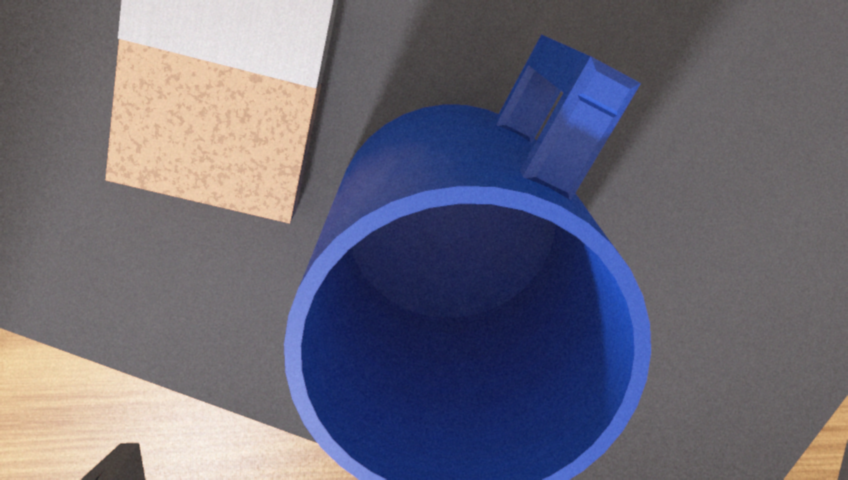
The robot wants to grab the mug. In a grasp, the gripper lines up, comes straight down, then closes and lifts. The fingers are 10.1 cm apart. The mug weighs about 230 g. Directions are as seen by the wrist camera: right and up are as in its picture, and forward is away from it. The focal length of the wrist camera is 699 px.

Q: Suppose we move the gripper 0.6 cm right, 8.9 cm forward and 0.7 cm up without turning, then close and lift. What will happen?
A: It's held firmly, and lifts cleanly.
